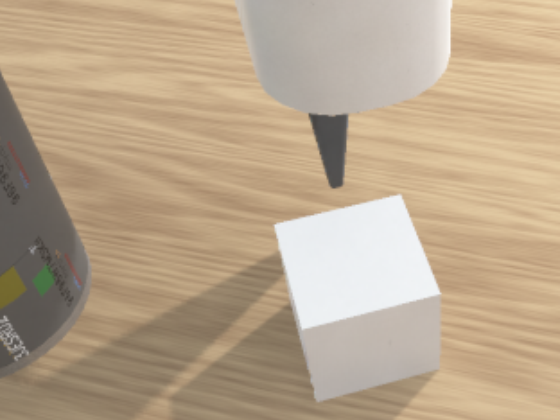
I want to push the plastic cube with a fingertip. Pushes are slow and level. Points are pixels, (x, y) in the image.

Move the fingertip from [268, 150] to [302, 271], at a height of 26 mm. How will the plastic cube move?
It slides, and turns counterclockwise by about 20° (seen from above).

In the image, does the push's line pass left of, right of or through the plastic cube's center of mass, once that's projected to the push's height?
Left of it
